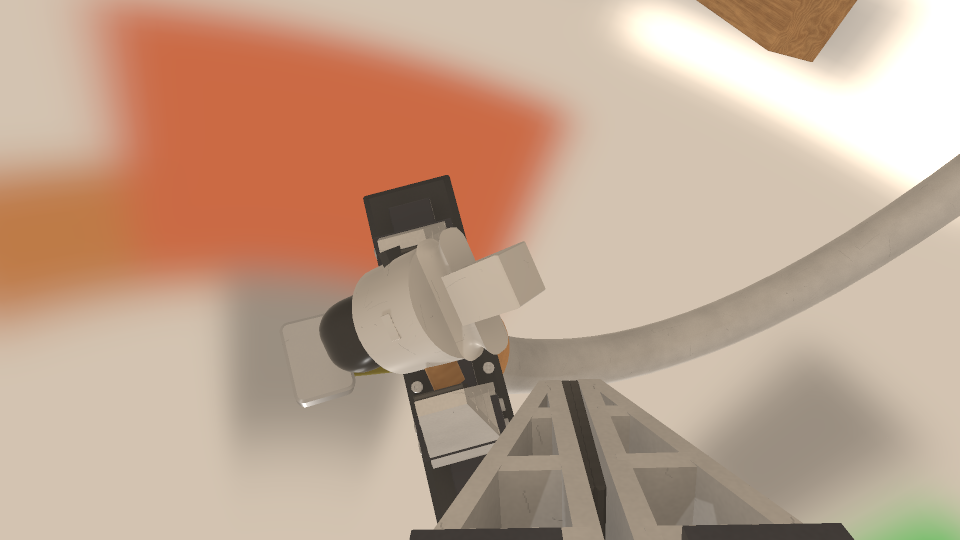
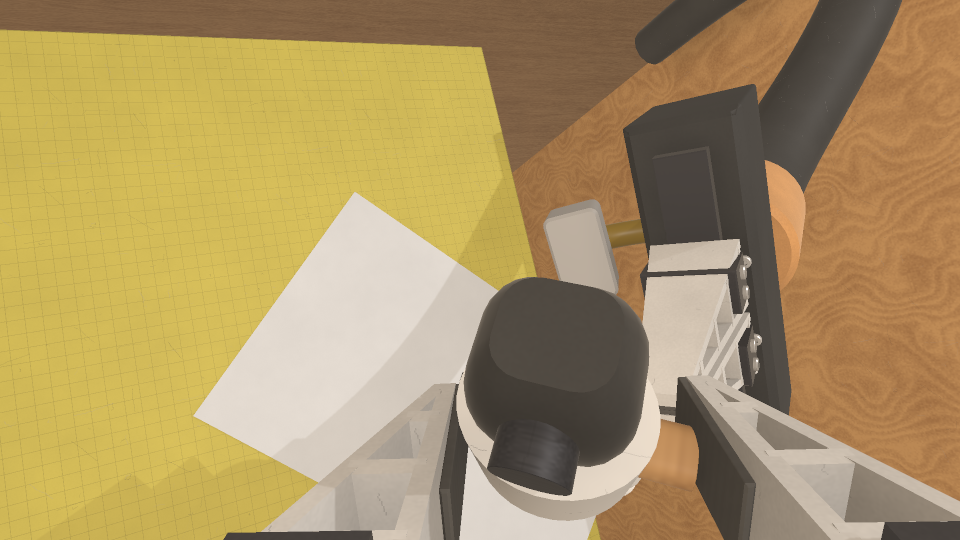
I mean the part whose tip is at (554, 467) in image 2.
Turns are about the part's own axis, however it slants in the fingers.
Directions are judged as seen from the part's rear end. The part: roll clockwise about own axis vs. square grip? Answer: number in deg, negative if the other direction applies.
17
